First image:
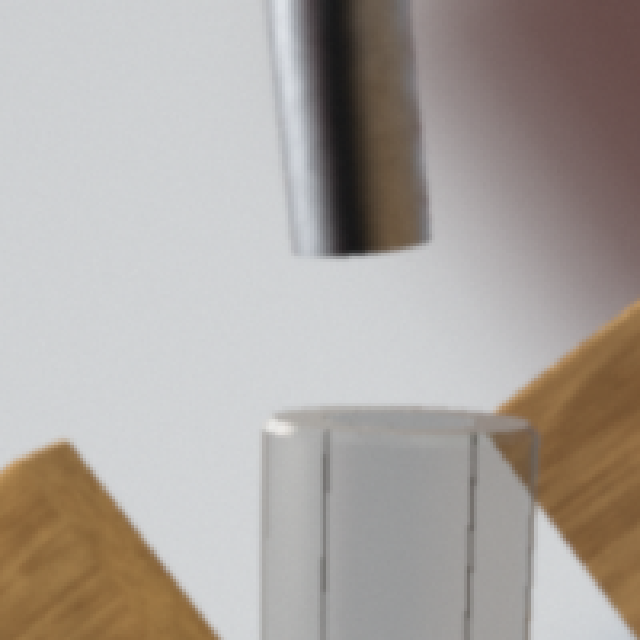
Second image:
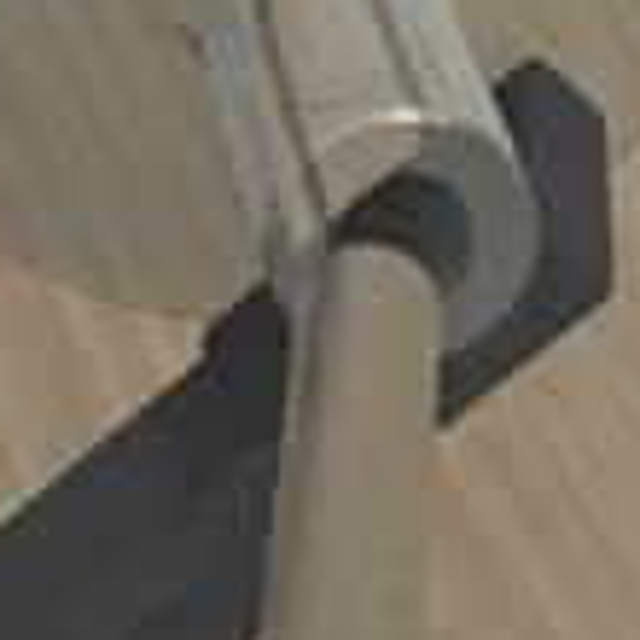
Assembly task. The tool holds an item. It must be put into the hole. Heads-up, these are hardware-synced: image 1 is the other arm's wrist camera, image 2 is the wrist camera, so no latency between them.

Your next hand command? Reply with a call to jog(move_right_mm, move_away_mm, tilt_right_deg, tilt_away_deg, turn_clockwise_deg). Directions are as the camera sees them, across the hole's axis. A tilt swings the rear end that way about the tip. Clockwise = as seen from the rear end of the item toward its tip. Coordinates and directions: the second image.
jog(2.2, 0.9, 8, 4, 0)
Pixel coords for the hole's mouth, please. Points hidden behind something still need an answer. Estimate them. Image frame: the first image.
[400, 419]
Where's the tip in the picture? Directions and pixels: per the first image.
[361, 246]
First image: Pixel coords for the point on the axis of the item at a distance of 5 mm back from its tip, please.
[348, 117]
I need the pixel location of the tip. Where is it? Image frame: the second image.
[368, 311]
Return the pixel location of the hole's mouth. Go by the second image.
[401, 243]
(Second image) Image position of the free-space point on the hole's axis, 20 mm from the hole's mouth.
[474, 451]
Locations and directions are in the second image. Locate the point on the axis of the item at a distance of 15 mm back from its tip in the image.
[357, 472]
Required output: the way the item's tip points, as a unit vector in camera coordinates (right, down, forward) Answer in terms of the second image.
[0.05, -0.48, 0.88]
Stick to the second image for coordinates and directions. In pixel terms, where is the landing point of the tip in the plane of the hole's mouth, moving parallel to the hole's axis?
[346, 242]
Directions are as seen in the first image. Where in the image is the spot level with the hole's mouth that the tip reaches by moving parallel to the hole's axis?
[358, 422]
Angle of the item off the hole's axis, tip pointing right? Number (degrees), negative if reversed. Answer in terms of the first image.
7.0
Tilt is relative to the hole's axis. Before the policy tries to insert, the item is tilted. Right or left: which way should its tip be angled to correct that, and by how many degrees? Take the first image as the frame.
Left, 7.0 degrees
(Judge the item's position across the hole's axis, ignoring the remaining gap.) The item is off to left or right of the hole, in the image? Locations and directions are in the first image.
Left
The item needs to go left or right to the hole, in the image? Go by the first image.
Right
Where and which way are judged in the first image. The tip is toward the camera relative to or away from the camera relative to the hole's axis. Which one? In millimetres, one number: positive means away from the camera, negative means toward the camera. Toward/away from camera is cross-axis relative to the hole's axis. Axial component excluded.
-1.5
